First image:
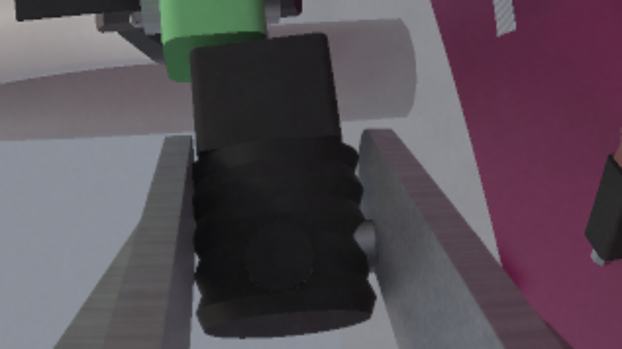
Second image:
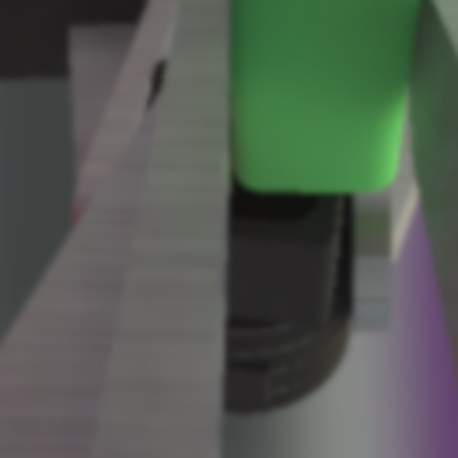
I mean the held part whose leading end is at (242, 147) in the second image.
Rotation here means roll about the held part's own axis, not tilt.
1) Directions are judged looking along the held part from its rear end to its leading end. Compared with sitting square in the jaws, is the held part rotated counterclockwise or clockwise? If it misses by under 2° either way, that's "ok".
Counterclockwise

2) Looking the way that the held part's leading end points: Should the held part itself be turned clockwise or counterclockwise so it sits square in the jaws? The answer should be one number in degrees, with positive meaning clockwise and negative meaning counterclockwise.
+6
